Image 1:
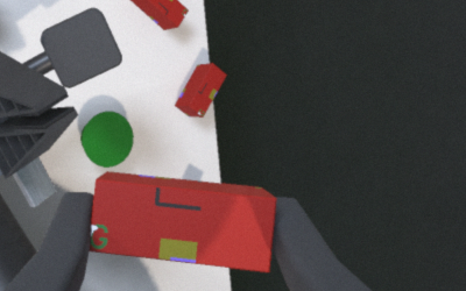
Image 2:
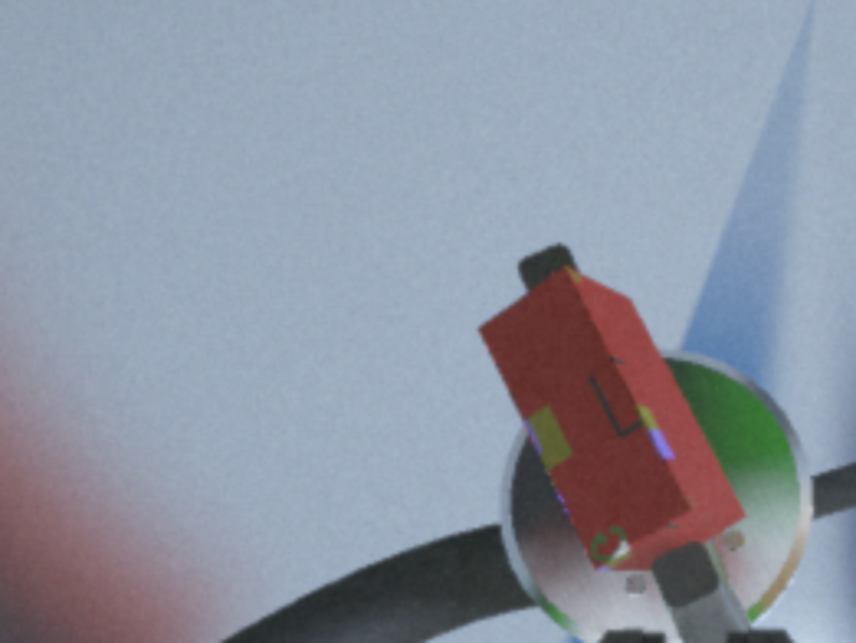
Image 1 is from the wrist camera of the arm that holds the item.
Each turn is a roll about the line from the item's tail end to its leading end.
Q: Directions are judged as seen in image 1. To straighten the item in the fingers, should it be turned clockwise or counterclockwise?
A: Counterclockwise
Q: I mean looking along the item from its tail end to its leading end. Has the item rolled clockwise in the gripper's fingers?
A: Yes
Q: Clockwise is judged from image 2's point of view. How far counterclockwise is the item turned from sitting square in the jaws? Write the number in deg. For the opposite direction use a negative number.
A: 4
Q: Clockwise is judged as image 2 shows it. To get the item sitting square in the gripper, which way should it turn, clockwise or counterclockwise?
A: Clockwise
